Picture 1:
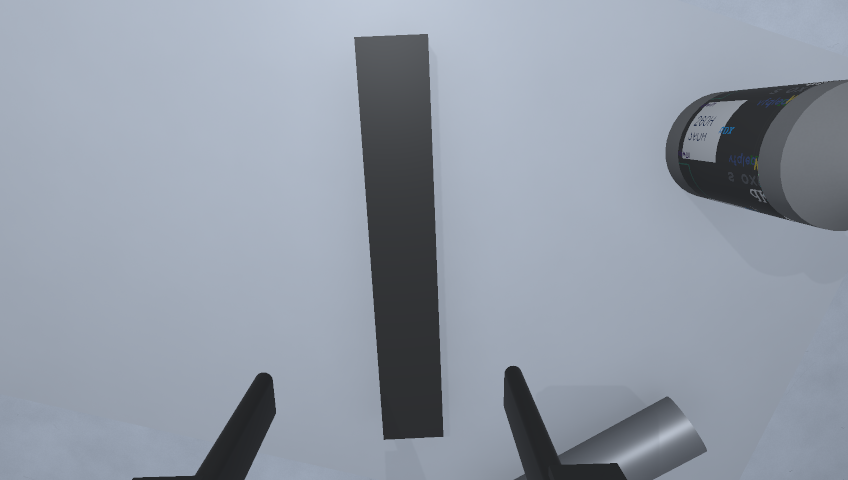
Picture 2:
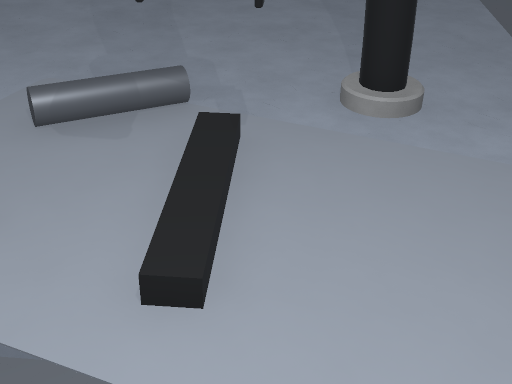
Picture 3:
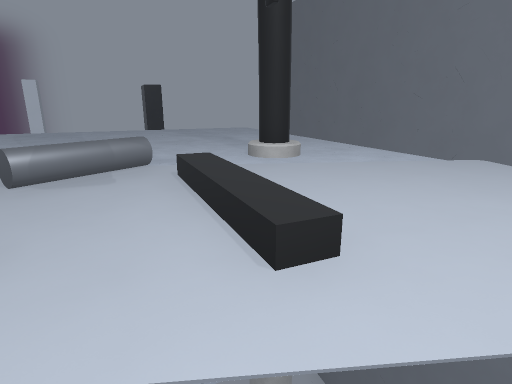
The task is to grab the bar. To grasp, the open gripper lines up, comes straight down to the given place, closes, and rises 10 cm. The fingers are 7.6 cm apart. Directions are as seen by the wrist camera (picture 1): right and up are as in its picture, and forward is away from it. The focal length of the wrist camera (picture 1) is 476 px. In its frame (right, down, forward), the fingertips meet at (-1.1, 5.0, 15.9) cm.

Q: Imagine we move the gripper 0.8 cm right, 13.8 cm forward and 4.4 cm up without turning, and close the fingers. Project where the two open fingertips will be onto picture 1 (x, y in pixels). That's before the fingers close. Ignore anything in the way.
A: (357, 251) and (479, 248)

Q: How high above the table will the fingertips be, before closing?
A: 1.3 cm

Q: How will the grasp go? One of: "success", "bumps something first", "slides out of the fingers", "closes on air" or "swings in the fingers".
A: success
